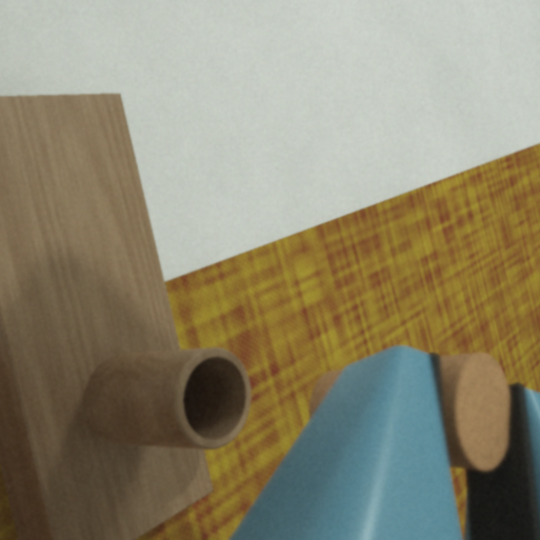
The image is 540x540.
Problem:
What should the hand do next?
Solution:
Shift the held bung 2 mm toward the top of the picture and 3 mm away from the viewer. Then slide it straight in.
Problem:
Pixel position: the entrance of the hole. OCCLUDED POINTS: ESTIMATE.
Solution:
(216, 397)
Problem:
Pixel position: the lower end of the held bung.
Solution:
(334, 409)
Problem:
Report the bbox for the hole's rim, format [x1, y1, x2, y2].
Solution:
[183, 356, 245, 439]
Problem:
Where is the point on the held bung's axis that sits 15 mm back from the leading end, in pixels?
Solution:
(414, 409)
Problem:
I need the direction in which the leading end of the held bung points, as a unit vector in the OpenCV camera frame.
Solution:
[-0.79, 0.15, 0.59]
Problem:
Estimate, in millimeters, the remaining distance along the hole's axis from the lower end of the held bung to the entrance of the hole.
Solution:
31 mm
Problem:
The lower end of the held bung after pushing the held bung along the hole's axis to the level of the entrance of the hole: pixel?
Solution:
(204, 408)
